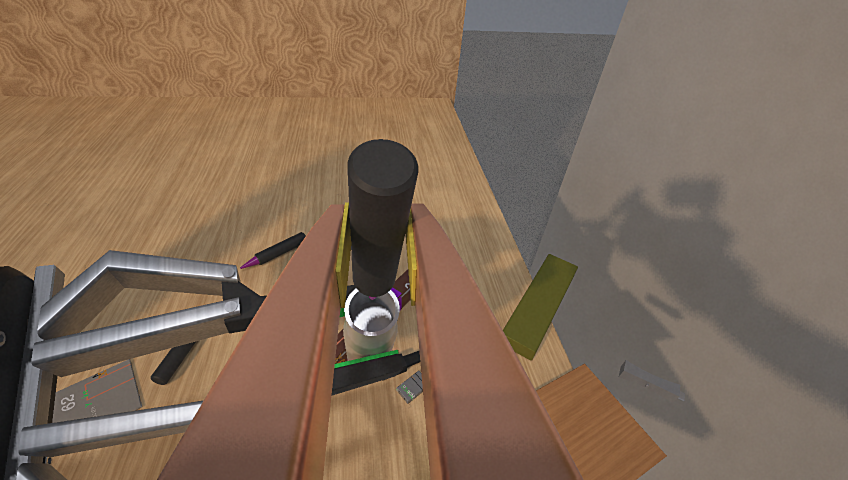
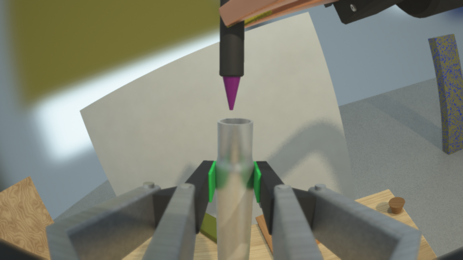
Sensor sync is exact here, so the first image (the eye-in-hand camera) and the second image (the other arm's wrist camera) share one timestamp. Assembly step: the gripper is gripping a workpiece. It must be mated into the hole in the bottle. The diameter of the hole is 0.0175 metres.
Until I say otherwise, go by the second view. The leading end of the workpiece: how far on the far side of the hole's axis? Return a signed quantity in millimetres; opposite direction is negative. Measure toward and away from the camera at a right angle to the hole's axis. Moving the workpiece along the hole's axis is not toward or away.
+0.5
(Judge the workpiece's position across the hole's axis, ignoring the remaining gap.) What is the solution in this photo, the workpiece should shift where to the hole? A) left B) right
B
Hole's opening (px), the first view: [372, 308]
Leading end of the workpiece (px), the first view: [372, 297]
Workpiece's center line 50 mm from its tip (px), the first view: [378, 230]
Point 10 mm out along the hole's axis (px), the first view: [373, 300]
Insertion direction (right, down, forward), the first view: [-0.14, 0.47, 0.87]
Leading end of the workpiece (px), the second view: [231, 109]
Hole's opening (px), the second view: [235, 121]
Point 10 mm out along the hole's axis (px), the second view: [235, 103]
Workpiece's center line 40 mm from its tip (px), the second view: [231, 38]
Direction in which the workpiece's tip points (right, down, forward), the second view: [-0.01, 0.97, 0.25]
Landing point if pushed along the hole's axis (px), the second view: [231, 120]
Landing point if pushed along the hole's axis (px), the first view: [372, 302]
